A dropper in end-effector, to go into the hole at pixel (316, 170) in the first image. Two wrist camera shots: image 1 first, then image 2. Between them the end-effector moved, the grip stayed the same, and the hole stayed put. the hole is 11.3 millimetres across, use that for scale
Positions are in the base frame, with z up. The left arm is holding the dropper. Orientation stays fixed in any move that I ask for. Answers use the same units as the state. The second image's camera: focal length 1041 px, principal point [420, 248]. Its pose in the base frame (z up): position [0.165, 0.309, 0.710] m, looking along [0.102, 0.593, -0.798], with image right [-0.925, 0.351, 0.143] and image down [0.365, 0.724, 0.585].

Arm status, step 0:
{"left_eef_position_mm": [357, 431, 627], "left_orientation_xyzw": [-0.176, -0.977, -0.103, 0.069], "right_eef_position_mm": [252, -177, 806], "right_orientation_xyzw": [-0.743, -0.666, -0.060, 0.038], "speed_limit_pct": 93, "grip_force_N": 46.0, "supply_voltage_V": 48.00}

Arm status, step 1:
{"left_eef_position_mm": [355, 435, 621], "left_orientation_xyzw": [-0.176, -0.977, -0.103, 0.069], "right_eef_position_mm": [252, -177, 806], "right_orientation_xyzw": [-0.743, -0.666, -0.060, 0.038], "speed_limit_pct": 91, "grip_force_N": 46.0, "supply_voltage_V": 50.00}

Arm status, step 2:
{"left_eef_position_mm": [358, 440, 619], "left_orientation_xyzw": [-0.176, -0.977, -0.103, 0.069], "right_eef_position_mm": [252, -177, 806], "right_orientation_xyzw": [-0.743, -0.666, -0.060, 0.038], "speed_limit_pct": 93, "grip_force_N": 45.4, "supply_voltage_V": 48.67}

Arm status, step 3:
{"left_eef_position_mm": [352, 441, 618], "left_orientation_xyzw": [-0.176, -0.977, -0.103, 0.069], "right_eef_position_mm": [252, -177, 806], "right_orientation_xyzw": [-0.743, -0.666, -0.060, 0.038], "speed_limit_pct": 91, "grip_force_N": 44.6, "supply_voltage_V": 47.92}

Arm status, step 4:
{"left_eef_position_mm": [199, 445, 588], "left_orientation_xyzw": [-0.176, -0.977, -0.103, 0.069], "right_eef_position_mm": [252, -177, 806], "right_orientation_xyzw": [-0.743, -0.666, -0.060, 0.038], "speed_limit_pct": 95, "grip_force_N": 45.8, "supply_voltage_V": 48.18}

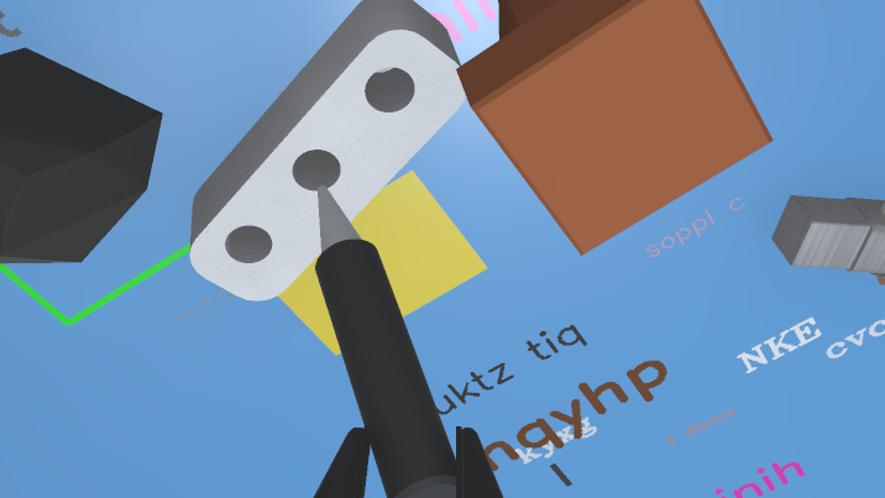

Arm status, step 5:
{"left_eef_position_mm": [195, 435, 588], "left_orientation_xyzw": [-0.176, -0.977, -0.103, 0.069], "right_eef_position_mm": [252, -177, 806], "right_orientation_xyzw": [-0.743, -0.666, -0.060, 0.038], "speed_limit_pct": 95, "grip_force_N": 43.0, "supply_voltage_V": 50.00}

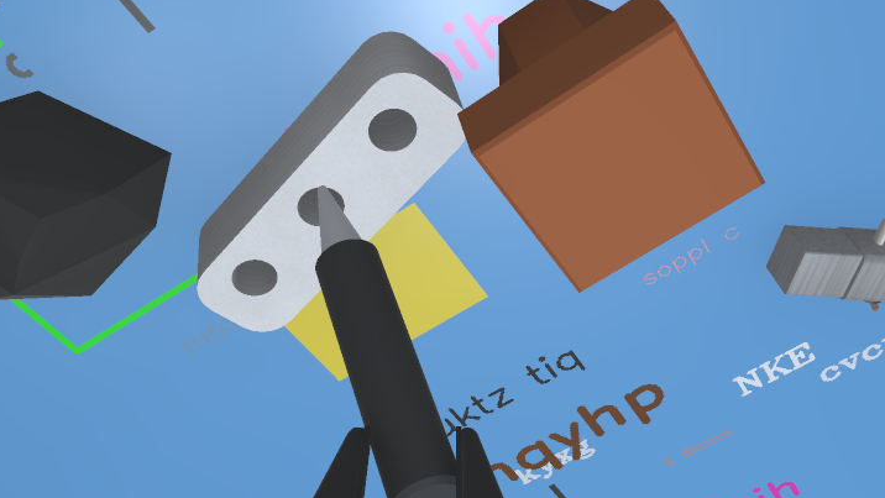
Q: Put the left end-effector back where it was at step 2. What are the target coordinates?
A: [358, 440, 619]

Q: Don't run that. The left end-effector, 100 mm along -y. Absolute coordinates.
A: [195, 335, 588]
